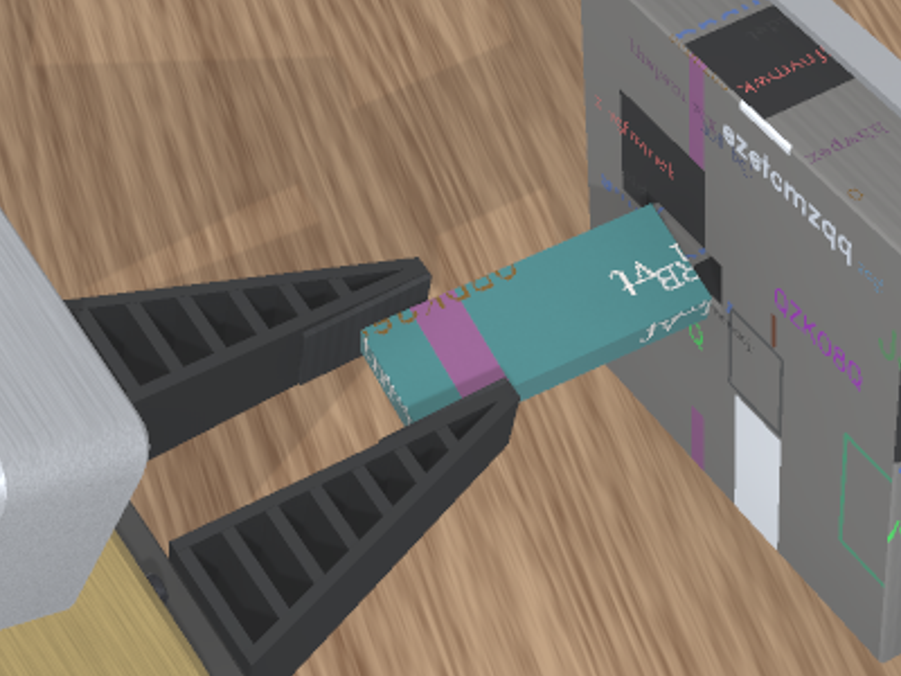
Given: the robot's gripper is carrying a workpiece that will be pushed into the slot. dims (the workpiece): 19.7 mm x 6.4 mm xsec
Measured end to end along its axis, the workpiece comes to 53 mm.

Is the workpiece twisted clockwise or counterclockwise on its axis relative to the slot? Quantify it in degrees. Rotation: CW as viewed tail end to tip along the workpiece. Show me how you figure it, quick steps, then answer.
Across its tip, its midline runs from [649, 213] to [710, 307]
Matched to the slot, that would run from [649, 225] to [710, 296]
So it's rolled about 16° clockwise
=> clockwise, 16°

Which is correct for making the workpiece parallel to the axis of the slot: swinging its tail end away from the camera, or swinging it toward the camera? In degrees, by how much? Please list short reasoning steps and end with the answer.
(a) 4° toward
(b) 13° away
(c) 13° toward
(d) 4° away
If it were straight, the workpiece would be seen about 66° from end-on
It's seen about 70° from end-on
Its tail end leans 70 - 66 = 4° away from the camera, so its tip points toward the camera
=> a
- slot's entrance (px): [681, 248]
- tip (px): [679, 260]
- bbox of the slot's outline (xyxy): [642, 190, 719, 308]
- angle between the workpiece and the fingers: 7°
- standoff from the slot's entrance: 1.7 mm
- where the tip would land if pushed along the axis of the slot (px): [688, 256]
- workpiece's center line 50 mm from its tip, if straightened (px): [413, 385]
